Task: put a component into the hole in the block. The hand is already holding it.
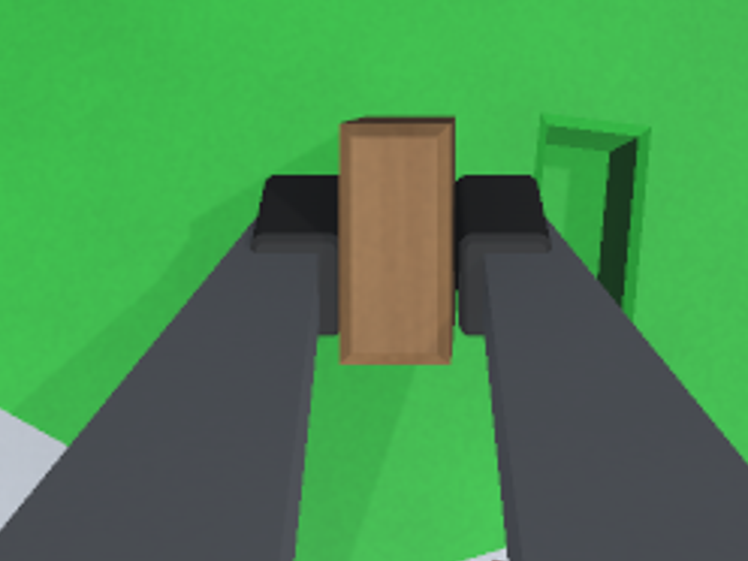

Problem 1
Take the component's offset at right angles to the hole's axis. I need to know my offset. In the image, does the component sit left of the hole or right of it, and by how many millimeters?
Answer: Left of it, 16 mm
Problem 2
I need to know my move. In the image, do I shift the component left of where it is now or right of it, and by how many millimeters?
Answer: Right of it, 16 mm
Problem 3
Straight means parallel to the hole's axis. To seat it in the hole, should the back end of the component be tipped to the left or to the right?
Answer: right
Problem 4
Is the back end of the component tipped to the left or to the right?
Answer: left
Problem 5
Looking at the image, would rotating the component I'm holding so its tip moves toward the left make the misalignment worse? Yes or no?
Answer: No
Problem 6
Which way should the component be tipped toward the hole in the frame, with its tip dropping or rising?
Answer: dropping
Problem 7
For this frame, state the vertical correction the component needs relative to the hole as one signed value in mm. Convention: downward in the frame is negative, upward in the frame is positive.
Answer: -1 mm
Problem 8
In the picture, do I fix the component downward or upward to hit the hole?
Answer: Fix it downward in the picture.
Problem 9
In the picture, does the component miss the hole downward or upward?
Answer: It misses upward in the picture.
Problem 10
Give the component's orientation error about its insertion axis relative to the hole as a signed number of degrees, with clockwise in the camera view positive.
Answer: -7°
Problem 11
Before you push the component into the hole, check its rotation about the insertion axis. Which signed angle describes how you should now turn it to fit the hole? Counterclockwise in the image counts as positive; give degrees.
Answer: -7°
